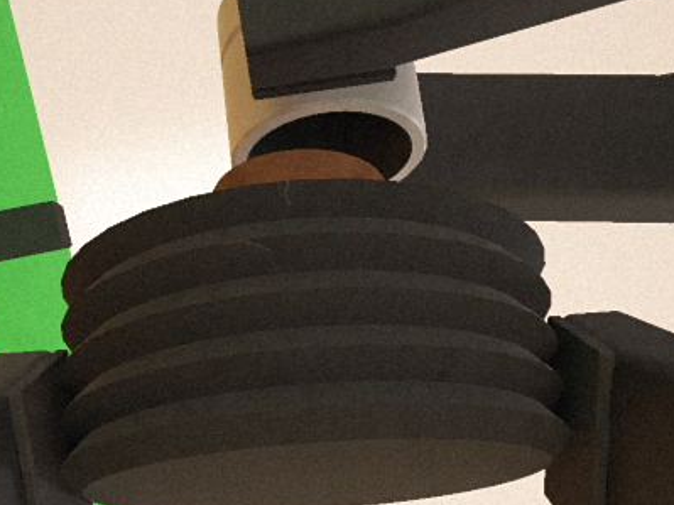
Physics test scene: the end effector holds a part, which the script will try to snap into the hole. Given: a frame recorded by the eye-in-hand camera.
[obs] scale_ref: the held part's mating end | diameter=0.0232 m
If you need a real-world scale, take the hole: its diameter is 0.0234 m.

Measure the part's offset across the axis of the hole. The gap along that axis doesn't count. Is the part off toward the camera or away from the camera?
toward the camera
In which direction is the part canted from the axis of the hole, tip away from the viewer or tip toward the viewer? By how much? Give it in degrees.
0 degrees
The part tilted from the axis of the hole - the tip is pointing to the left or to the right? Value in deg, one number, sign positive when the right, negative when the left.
3
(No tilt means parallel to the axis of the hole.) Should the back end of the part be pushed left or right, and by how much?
Right, 3°
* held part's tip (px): (299, 195)
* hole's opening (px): (329, 160)
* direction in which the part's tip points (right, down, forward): [-0.07, -0.97, 0.23]
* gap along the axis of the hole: 9.0 mm
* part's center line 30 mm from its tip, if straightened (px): (326, 423)
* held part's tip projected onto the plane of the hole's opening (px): (291, 133)
